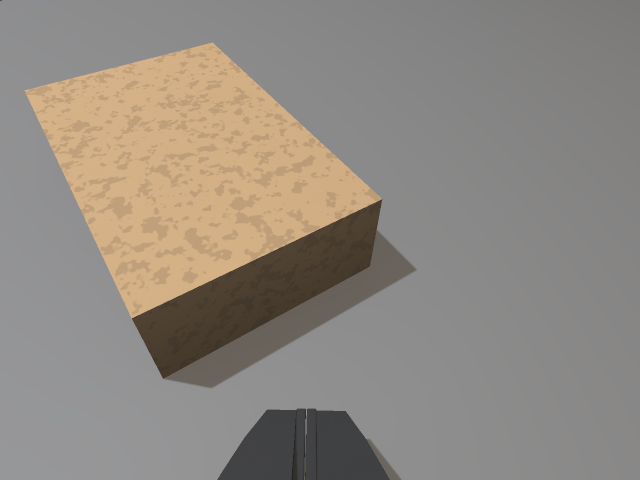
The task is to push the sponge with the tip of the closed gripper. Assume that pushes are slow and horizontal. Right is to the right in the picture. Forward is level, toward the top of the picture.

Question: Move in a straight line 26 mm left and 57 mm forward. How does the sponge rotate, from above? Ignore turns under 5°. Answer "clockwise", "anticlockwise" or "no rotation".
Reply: no rotation
